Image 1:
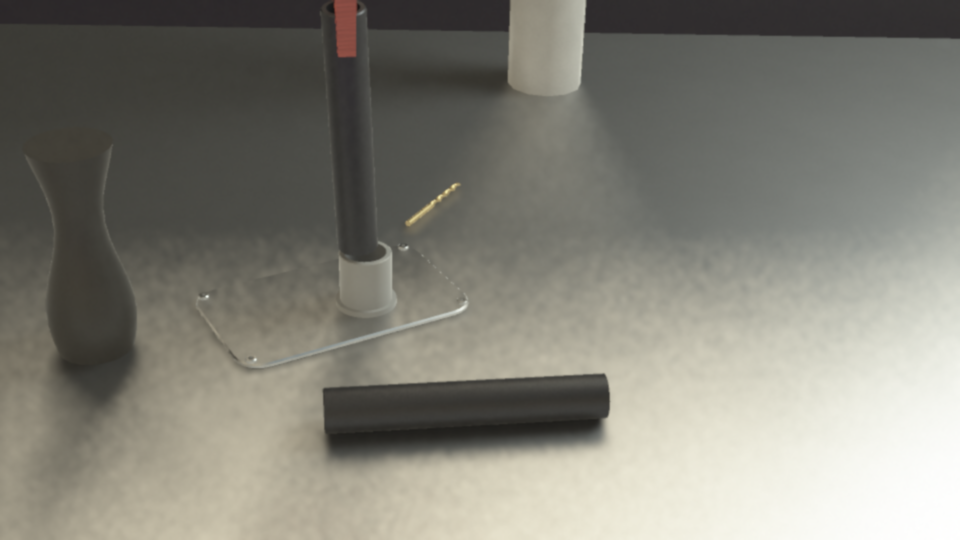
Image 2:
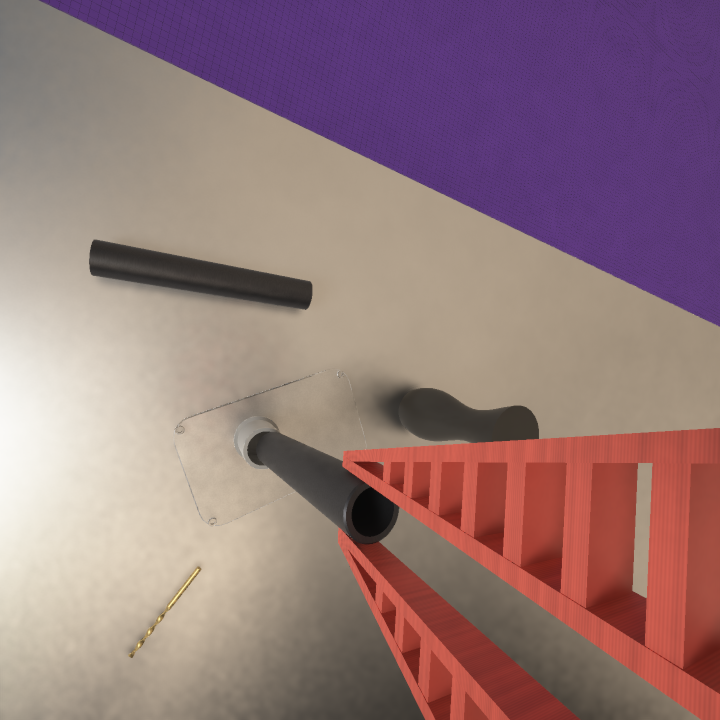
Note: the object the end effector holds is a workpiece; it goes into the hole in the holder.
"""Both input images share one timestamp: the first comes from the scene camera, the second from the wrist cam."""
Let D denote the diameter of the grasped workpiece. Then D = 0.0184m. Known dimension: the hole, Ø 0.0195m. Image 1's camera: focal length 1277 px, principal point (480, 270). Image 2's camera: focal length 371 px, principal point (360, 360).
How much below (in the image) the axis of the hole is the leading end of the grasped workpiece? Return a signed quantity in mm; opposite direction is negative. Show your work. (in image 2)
Tip at (272, 448), hole at (265, 448)
Gap along the axis ≈ 4.5 mm
Pushed straight in, it lands at (271, 446)
Its miss has a component of 1.2 px up in the image
Scale that way ≈ 1.75 px/mm
Offset = 1.2 / 1.75 = 0.7 mm
So: -0.7
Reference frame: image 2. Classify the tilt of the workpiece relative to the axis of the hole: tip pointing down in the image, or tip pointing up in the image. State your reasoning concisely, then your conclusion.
Tip at (272, 448)
50 mm back along its center line: (301, 466)
If it were straight, that would be at (296, 476)
The difference has a component of 9.7 px up in the image
At about 2.27 px/mm, that's 9.7 / 2.27 = 4.3 mm
Its back end leans asin(4.3 / 50) = 5° that way, so its tip points down in the image
So: Down
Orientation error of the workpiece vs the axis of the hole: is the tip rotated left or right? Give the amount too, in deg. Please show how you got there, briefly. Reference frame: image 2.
Tip at (272, 448)
50 mm back along its center line: (301, 466)
If it were straight, that would be at (296, 476)
The difference has a component of 5.0 px right
At about 2.26 px/mm, that's 5.0 / 2.26 = 2.2 mm
Its back end leans asin(2.2 / 50) = 3° that way, so its tip points left
So: Left, 3°
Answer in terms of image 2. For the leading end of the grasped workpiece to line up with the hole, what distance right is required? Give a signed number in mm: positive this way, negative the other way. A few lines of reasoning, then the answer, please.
Tip at (272, 448), hole at (265, 448)
Gap along the axis ≈ 4.5 mm
Pushed straight in, it lands at (271, 446)
Its miss has a component of 6.2 px right
Scale that way ≈ 1.8 px/mm
Offset = 6.2 / 1.8 = 3.4 mm
So: -3.4
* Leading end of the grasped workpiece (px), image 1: (357, 244)
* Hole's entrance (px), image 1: (365, 251)
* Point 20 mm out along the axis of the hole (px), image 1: (364, 212)
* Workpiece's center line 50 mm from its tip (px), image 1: (351, 147)
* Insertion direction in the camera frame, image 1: [-0.03, 0.87, 0.49]
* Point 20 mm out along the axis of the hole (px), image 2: (272, 458)
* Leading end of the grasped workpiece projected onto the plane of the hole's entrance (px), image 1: (357, 253)
